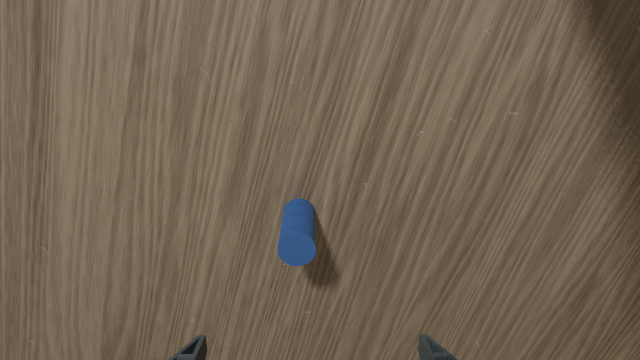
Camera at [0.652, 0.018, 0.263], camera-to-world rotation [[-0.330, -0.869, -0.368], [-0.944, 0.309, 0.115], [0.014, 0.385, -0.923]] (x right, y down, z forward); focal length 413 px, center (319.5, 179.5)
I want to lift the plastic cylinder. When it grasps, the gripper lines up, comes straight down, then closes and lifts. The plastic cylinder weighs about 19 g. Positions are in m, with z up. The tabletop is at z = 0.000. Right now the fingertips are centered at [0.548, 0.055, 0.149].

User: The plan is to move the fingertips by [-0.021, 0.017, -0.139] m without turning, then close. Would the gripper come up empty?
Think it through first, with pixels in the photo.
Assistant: Open fingertips: [245, 220] and [355, 221]
Their height above the table: 0.010 m
Way in: clear.
The fingers overlap it by 0.038 m from their tips.
Width at the pads: 0.023 m
Once gripped, the pads press on it head-on.
Weight: about 19 g
Center of mass: [298, 230], 0.001 m horizontally from the middle of where it's gripped
The pads can hold that.
Answer: No.
